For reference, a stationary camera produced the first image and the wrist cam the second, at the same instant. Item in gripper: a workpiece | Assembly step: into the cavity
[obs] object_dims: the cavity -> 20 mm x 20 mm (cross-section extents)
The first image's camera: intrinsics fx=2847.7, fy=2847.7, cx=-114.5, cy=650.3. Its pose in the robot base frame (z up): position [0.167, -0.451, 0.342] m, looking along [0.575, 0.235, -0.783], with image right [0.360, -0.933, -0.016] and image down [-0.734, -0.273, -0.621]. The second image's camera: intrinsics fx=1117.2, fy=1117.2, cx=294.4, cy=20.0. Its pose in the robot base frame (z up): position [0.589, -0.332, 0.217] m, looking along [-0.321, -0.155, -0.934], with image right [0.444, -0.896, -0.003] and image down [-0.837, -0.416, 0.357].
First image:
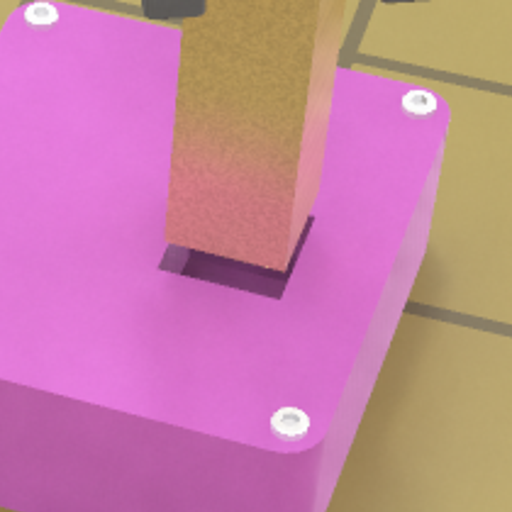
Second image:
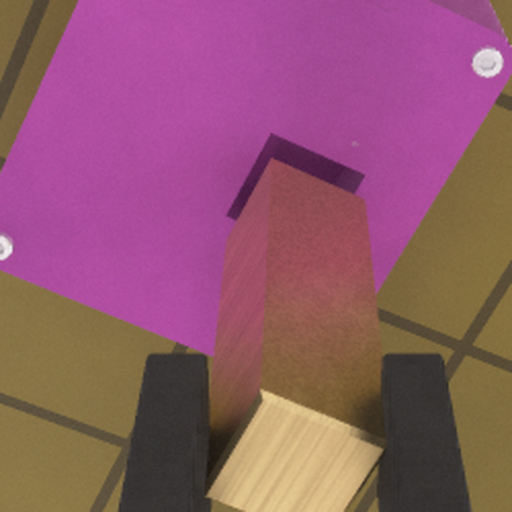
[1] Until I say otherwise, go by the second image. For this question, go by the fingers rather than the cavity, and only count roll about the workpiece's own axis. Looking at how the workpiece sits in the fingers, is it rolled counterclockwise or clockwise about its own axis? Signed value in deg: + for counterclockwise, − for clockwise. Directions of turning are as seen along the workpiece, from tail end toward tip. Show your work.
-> Across its tip, its midline runs from (252, 199) to (337, 235)
Square in the fingers, that would run from (248, 217) to (342, 217)
So it's rolled about 26° clockwise
=> -26

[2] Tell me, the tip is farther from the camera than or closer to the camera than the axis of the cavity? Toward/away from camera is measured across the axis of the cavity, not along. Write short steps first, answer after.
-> The second image: tip at (295, 217), cavity at (295, 195)
The first image: tip at (241, 220), cavity at (236, 242)
Let g be the gap along the axis, d the offset away from the second image's camera, and s the offset to the right in the second image
s ≈ 0.1 mm
In the second image it looks 4.0 mm out along the axis: 0.5 g + 0.87 d = 4.0
In the first image it looks 3.5 mm out along the axis: 0.73 g - 0.66 d + 0.16 s = 3.5
Solving: g = 5.9 mm, d = 1.2 mm
=> Farther

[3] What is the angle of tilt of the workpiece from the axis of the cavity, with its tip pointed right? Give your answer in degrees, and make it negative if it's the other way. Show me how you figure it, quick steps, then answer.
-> Tip at (295, 217)
50 mm back along its center line: (294, 397)
If it were straight, that would be at (294, 397)
The difference has a component of 0.3 px right
At about 6.9 px/mm, that's 0.3 / 6.9 = 0.0 mm
Its tail end leans asin(0.0 / 50) = 0° that way
=> 0

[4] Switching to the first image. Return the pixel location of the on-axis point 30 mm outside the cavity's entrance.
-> (253, 95)

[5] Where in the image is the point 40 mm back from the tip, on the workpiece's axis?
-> (264, 15)

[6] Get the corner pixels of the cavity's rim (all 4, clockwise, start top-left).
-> (195, 187), (315, 216), (280, 300), (157, 268)

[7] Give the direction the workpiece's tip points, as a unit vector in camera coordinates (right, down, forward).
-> [0.01, 0.62, 0.78]

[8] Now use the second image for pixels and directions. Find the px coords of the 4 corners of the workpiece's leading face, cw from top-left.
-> (273, 161), (358, 198), (316, 271), (232, 235)

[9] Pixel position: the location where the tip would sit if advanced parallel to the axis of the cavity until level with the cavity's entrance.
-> (295, 201)

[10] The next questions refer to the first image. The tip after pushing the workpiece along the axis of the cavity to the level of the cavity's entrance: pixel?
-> (238, 247)
